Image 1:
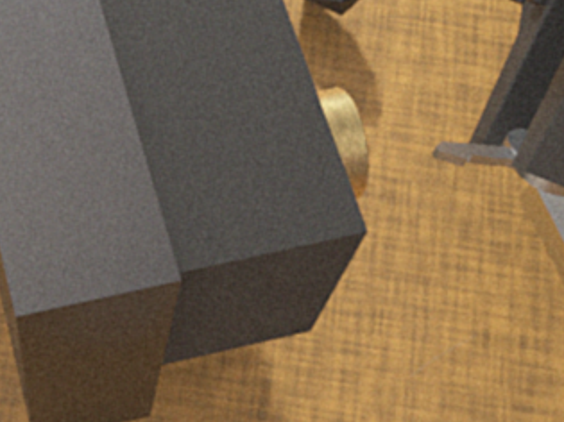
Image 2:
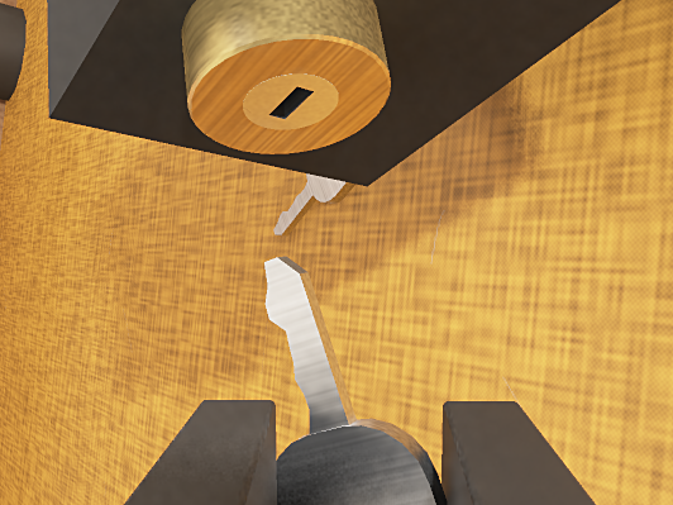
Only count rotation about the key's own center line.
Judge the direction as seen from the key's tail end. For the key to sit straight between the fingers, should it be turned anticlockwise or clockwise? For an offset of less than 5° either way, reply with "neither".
Clockwise
